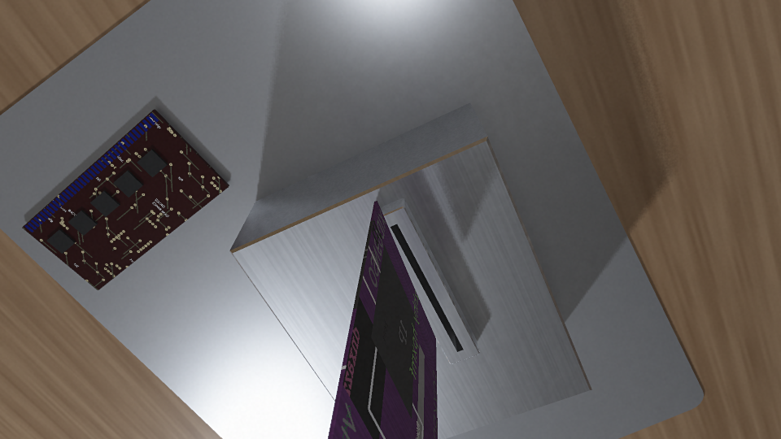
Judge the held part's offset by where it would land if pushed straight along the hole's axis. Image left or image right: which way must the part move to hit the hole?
Image right

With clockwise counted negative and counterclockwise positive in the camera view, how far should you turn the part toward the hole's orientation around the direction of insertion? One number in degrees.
+5°

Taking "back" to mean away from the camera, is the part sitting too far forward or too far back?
too far forward

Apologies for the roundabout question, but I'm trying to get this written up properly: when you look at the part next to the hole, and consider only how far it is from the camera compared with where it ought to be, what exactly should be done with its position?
Move it farther from the camera

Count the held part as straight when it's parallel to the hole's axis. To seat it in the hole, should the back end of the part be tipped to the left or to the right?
right
